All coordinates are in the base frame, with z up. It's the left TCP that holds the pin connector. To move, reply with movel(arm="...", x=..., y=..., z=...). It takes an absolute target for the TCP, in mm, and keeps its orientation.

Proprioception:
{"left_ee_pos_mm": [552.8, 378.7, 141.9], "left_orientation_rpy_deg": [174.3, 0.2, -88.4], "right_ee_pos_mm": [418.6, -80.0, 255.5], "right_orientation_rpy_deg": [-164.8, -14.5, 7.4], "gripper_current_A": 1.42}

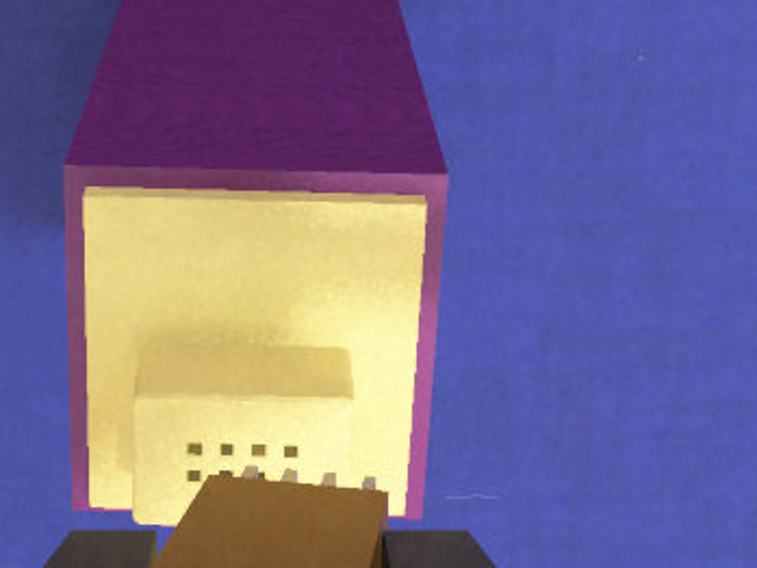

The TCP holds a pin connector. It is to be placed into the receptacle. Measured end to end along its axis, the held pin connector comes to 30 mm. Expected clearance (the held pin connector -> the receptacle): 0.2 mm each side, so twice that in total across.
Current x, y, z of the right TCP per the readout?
[418.6, -80.0, 255.5]
